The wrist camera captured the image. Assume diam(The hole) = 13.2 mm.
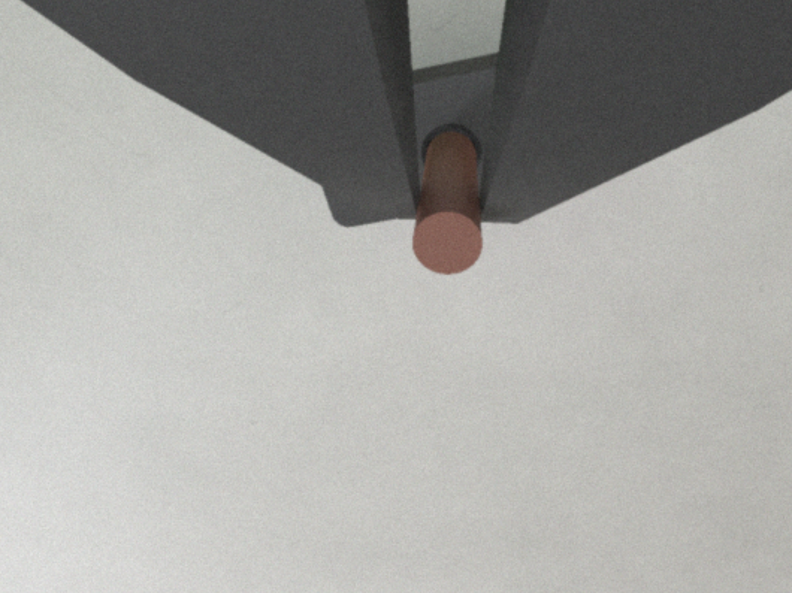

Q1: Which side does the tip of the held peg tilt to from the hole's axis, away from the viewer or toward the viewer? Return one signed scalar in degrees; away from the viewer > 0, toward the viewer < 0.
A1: 0
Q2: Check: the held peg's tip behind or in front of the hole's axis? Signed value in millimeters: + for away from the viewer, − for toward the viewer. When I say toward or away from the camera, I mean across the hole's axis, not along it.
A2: 0.0
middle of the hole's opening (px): (451, 153)
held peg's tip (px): (451, 155)
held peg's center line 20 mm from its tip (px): (450, 184)
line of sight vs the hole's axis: 18°
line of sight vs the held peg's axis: 18°
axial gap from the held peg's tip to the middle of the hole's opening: 1.5 mm
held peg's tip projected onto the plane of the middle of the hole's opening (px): (451, 153)
